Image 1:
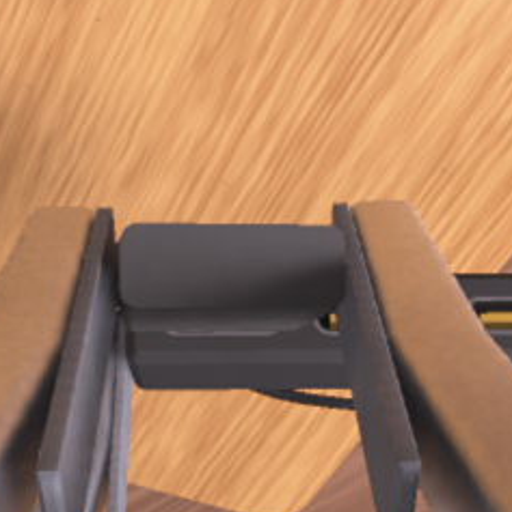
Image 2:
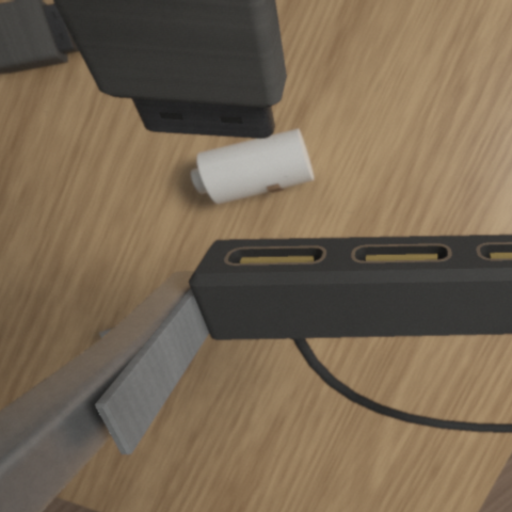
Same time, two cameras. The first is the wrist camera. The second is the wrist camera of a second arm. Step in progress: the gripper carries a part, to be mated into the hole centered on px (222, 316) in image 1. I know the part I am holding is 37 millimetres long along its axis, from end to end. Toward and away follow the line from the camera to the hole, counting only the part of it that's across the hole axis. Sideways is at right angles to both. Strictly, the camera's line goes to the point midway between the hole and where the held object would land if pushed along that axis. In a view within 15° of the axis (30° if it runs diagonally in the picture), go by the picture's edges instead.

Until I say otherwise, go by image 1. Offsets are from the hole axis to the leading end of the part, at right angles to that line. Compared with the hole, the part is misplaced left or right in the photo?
Left
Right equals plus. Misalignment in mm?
-2.0 mm
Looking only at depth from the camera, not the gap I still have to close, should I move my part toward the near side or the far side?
Toward the far side.
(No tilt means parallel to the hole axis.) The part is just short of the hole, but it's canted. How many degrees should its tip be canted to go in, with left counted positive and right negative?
-4.7°
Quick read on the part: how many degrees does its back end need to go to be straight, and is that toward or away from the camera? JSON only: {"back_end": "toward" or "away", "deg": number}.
{"back_end": "away", "deg": 17.8}
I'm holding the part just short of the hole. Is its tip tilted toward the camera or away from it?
Away from the camera.
